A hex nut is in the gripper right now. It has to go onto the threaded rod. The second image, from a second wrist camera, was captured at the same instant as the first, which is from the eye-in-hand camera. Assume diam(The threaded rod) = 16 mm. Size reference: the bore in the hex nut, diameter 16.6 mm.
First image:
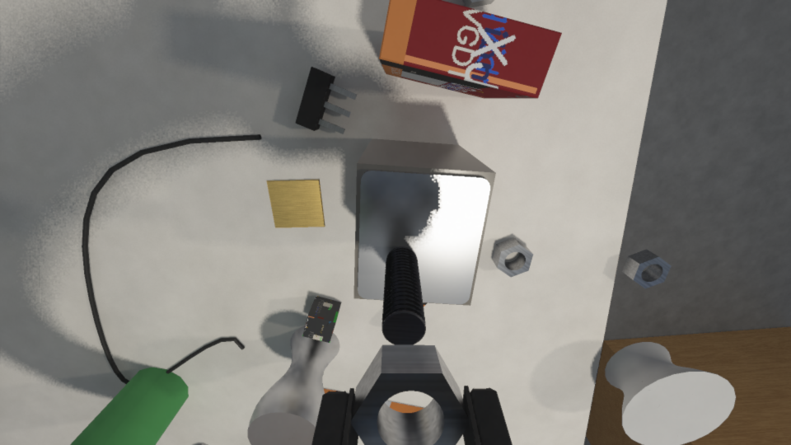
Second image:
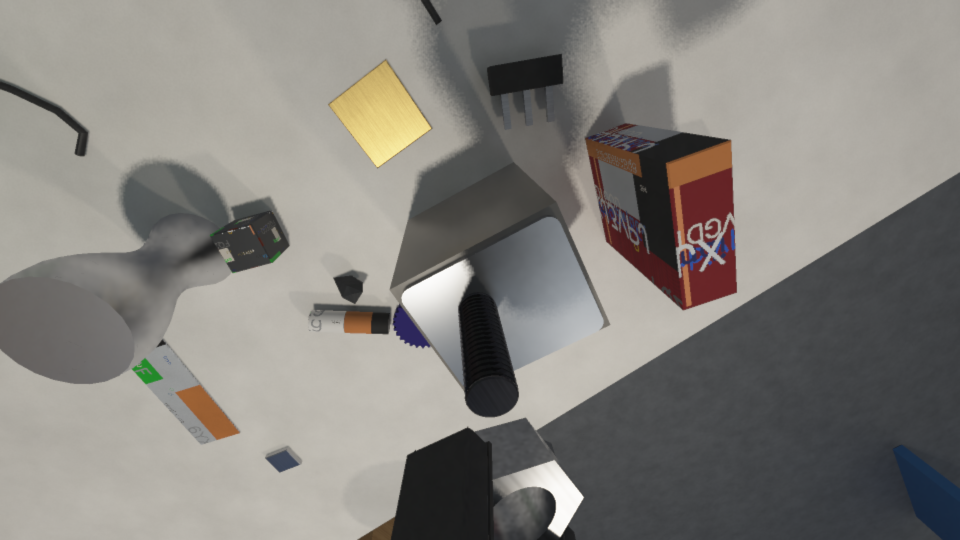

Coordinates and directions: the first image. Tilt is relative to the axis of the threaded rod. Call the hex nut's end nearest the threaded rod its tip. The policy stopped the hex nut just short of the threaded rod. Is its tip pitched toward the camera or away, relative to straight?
Its tip is pitched away from the camera.
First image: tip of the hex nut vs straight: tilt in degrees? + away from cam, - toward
+15°
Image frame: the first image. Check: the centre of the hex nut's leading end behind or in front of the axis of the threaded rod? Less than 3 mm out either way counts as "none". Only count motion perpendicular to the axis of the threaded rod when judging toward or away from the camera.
none
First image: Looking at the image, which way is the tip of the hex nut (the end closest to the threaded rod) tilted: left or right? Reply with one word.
left
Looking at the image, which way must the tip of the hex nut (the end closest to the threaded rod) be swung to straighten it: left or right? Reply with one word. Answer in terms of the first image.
right
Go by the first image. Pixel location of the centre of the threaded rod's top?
(403, 330)
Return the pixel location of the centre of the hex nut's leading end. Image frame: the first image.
(407, 386)
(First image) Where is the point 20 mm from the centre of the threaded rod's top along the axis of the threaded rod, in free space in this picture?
(405, 378)
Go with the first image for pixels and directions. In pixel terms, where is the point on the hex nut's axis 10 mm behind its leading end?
(409, 411)
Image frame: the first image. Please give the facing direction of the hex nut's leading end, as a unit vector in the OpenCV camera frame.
[-0.02, -0.12, 0.99]
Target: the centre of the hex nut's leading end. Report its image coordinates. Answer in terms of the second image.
(496, 468)
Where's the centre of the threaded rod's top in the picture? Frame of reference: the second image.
(492, 398)
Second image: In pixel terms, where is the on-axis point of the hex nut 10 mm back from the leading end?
(513, 504)
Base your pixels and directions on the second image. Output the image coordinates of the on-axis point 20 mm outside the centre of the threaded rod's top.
(503, 460)
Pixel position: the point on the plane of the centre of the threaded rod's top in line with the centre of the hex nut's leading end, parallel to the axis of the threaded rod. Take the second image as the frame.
(487, 403)
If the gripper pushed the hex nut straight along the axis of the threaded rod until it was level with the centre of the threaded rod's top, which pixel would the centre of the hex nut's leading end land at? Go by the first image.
(405, 335)
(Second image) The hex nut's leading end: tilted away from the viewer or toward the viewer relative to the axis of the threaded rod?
away
